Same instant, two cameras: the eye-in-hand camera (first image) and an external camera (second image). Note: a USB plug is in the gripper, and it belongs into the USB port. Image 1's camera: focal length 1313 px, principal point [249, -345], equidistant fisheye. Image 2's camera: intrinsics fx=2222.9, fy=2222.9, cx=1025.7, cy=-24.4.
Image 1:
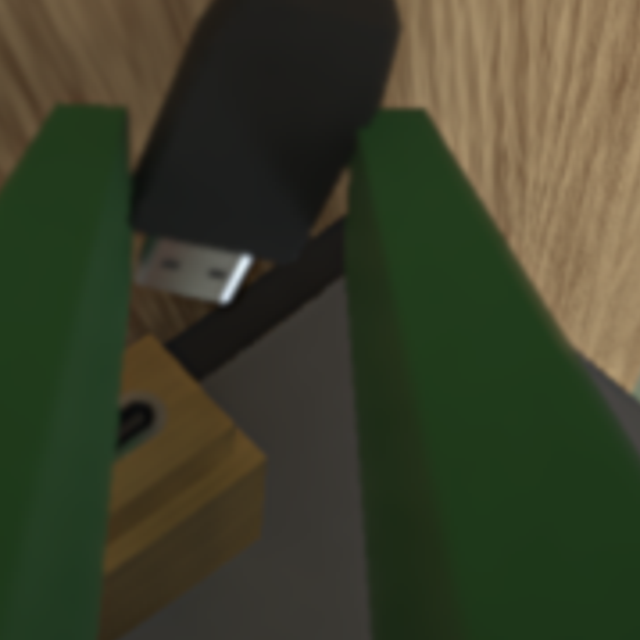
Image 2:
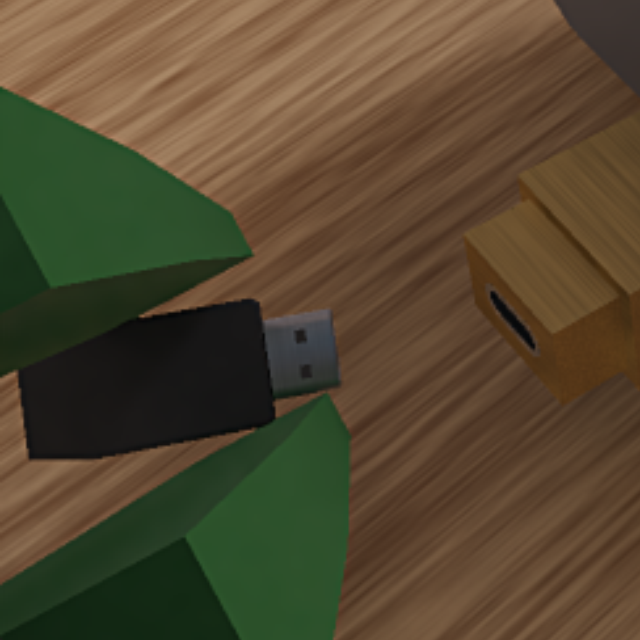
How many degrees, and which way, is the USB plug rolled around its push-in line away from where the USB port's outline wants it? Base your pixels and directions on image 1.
41° clockwise.
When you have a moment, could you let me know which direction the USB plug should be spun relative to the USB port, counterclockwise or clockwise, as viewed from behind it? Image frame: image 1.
Counterclockwise
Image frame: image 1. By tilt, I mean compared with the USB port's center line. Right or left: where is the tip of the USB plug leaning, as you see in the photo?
left
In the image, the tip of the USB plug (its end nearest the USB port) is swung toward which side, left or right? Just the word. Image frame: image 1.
left
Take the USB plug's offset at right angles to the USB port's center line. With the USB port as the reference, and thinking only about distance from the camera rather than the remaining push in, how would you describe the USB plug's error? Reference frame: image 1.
Further from the camera than the target
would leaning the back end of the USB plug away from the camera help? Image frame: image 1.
no
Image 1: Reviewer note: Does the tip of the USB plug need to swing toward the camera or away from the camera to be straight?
The tip needs to swing 11° away from the camera.
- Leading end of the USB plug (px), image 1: [180, 283]
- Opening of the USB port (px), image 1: [111, 434]
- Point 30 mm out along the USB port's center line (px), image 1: [78, 275]
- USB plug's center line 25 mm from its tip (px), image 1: [295, 51]
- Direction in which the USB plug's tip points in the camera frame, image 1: [-0.33, 0.88, 0.34]
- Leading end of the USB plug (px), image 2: [337, 347]
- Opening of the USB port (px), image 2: [512, 319]
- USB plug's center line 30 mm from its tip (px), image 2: [25, 405]
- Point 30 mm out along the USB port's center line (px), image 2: [243, 470]
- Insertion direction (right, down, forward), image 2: [0.75, -0.41, 0.52]
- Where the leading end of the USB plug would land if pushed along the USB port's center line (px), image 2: [468, 276]
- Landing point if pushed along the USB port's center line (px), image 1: [185, 362]
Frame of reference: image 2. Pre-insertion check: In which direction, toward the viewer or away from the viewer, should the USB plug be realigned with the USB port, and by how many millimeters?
Toward the viewer, 7 mm
